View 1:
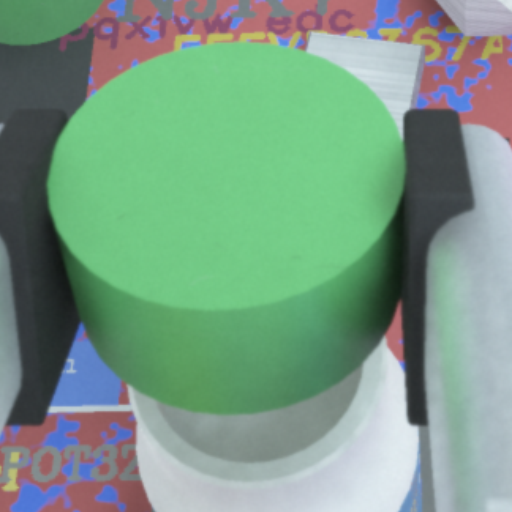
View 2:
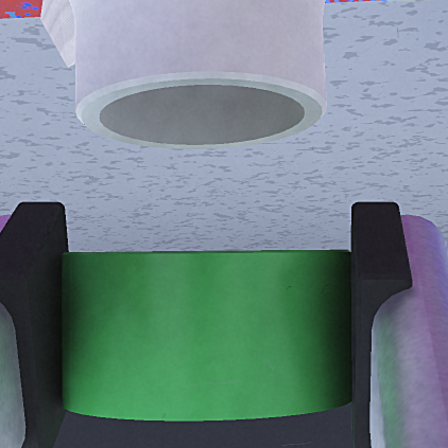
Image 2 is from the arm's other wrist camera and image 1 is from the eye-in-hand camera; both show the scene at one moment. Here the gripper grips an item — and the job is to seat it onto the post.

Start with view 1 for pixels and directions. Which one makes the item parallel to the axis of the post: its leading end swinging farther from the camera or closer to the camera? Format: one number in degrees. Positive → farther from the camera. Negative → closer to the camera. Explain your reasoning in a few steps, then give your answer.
Leading end at (241, 274)
10 mm back along its center line: (234, 220)
If it were straight, that would be at (229, 233)
The difference has a component of 12.4 px farther from the camera
At about 7.93 px/mm, that's 12.4 / 7.93 = 1.6 mm
Its back end leans asin(1.6 / 10) = 9° that way, so its leading end points closer to the camera
Answer: 9
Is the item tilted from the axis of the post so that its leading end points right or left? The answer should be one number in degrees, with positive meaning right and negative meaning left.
-5
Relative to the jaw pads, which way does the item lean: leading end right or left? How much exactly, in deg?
1° right
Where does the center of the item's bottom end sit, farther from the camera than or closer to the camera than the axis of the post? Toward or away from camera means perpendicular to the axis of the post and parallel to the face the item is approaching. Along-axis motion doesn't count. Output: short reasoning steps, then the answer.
View 1: leading end at (241, 274), post at (256, 358)
View 2: leading end at (208, 251), post at (202, 117)
Let g be the gap along the axis, d the offset away from view 1's camera, and s the offset to the right in view 1
s ≈ 0.9 mm
In view 1 it looks 9.6 mm out along the axis: 0.41 g + 0.91 d - 0.01 s = 9.6
In view 2 it looks 17.4 mm out along the axis: 0.96 g + 0.27 d + 0.11 s = 17.4
Solving: g = 17.2 mm, d = 2.8 mm
Answer: farther
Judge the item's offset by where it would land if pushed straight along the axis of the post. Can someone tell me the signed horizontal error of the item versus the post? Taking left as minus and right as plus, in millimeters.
+0.9 mm
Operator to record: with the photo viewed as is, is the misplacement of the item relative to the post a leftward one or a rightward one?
Rightward
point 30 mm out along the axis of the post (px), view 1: (224, 245)
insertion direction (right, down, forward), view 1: [0.05, 0.55, 0.83]
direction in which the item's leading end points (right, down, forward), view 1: [0.01, 0.69, 0.73]
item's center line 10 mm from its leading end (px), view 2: (208, 327)
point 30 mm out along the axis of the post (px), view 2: (209, 345)
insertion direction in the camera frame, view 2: [-0.05, -0.98, 0.21]
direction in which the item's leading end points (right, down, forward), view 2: [-0.01, -1.00, 0.04]
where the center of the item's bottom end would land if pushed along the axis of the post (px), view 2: (204, 123)
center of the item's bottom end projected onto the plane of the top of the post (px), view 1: (258, 337)
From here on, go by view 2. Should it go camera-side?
Yes.
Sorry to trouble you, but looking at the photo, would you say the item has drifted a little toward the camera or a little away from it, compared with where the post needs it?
away
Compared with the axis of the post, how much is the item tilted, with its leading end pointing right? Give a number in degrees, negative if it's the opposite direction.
1
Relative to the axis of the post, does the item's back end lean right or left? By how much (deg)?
1° left
